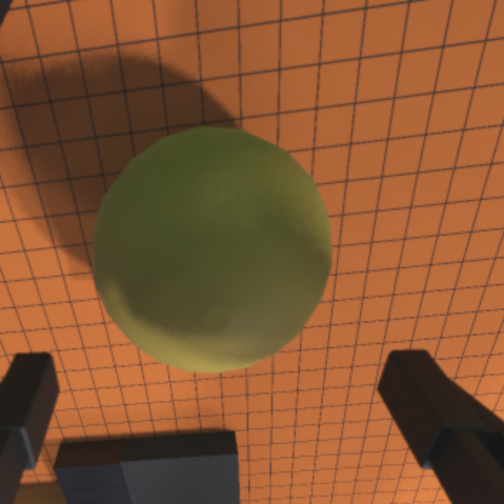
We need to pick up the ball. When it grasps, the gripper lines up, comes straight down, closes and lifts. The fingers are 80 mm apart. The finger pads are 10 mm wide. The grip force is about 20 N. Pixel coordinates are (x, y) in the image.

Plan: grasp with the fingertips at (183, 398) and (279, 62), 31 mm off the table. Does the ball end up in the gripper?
Yes.
